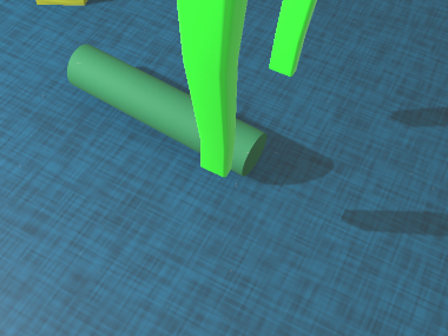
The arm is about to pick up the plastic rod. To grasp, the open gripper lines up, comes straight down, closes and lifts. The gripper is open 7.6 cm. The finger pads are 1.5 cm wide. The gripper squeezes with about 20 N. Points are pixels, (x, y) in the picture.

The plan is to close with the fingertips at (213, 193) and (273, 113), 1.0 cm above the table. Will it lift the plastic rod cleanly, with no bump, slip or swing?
Yes.
